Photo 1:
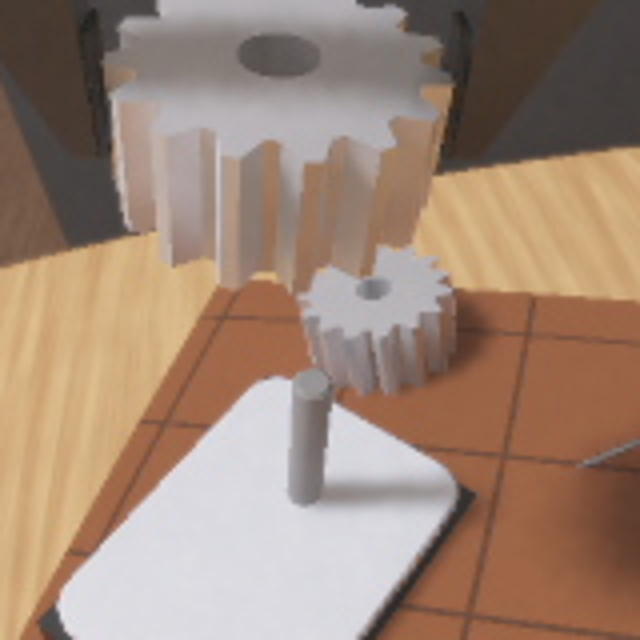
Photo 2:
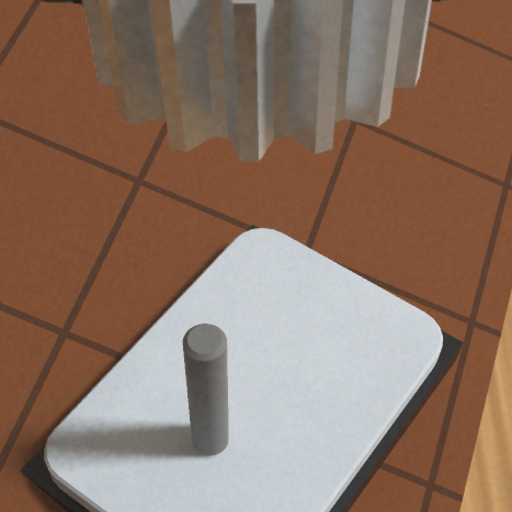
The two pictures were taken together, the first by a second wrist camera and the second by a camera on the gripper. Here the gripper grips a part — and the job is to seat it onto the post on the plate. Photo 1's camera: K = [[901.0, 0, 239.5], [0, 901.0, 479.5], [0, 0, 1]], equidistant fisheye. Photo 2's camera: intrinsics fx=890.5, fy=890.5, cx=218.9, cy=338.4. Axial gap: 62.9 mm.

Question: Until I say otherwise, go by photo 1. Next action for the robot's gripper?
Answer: Tilt the part's rear end 2° left and 3° away from the camera, pivoting on its leading end. Shift the part 9 mm right and 11 mm away from the camera. Then slide it straight on.
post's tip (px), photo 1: x=313, y=381
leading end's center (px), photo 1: x=272, y=180
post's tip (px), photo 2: x=204, y=339
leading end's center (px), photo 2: x=257, y=48
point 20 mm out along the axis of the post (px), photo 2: x=201, y=279
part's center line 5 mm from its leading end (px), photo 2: x=257, y=19
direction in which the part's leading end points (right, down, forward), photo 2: [0.05, 0.58, 0.81]
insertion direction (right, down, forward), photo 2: [0.02, 0.55, 0.84]
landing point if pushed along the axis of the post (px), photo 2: x=251, y=295
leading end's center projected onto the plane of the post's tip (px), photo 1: x=269, y=421
